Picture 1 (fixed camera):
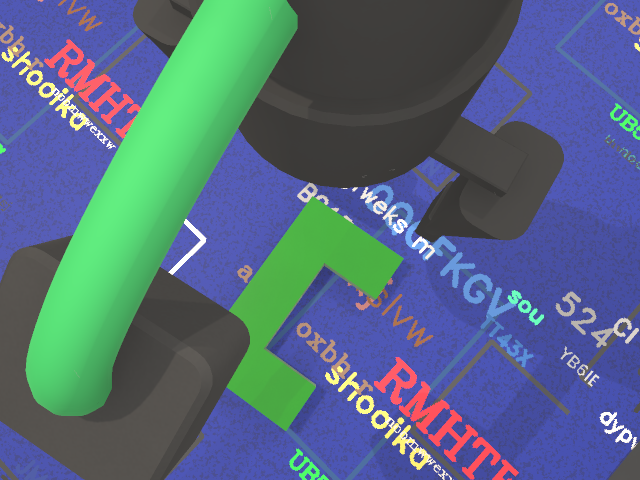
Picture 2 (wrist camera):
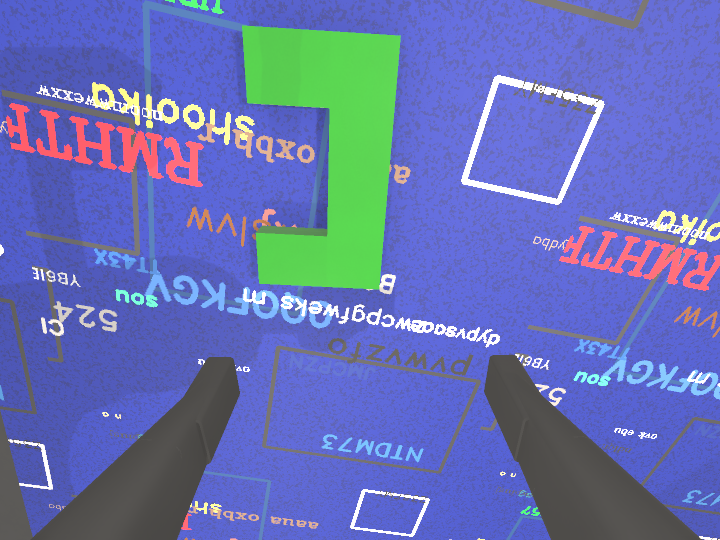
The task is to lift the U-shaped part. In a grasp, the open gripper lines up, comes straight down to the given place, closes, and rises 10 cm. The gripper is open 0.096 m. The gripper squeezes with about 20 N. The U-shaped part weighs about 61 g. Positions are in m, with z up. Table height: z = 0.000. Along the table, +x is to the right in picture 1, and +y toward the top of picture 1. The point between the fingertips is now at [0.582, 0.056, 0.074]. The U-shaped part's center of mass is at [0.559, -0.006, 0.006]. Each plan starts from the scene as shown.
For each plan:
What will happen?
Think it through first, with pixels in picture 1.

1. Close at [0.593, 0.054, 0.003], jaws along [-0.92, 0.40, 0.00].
Open fingertips: [276, 173] and [422, 235]
Their height above the table: 0.003 m
Way in: clear.
The fingers overlap it by 0.010 m from their tips.
They meet a corner or a slope.
That's too steep for friction to hold.
Answer: It slips out as the fingers close.

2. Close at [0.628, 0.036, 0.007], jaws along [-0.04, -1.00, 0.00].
Open fingertips: [406, 313] and [408, 153]
Their height above the table: 0.007 m
Way in: clear.
The fingers overlap it by 0.006 m from their tips.
They only catch its edge, so the first finger pushes it aside.
Answer: A finger catches its edge, and pushes it aside.

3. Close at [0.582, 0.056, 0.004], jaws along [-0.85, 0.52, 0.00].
Open fingertips: [264, 159] and [400, 241]
Their height above the table: 0.004 m
Way in: a finger hits the U-shaped part at [396, 253].
Answer: A finger hits the U-shaped part on the way in.

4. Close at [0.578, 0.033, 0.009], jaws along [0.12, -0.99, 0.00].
Open fingertips: [313, 158] and [334, 318]
Their height above the table: 0.009 m
Way in: clear.
The fingers overlap it by 0.004 m from their tips.
Width at the pads: 0.048 m
Once gripped, the pads press on it about 20° from head-on.
Weight: about 61 g
Center of mass: [292, 303], 0.042 m horizontally from the middle of where it's gripped
The pads can hold that.
Answer: It's held firmly, and lifts cleanly.

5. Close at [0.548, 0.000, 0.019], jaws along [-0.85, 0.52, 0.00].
Open fingertips: [199, 246] and [344, 337]
Their height above the table: 0.019 m
Way in: clear.
Between the pads: nothing. They close 0.007 m short of it.
Answer: The fingers miss it, and close on air.

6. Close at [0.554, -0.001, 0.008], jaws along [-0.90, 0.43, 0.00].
Open fingertips: [209, 258] and [359, 330]
Their height above the table: 0.008 m
Way in: clear.
The fingers overlap it by 0.005 m from their tips.
Width at the pads: 0.030 m
Once gripped, the pads press on it about 5° from head-on.
Weight: about 61 g
Center of mass: [292, 303], 0.013 m horizontally from the middle of where it's gripped
The pads can hold that.
Answer: It's held firmly, and lifts cleanly.

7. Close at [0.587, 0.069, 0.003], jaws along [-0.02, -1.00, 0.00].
Open fingertips: [337, 258] and [339, 106]
Their height above the table: 0.003 m
Way in: a finger hits the U-shaped part at [351, 273].
Answer: A finger hits the U-shaped part on the way in.

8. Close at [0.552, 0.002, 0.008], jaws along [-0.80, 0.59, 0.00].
Open fingertips: [213, 240] and [345, 339]
Their height above the table: 0.008 m
Way in: clear.
The fingers overlap it by 0.004 m from their tips.
Width at the pads: 0.028 m
Once gripped, the pads press on it head-on.
Weight: about 61 g
Center of mass: [292, 303], 0.013 m horizontally from the middle of where it's gripped
The pads can hold that.
Answer: It's held firmly, and lifts cleanly.
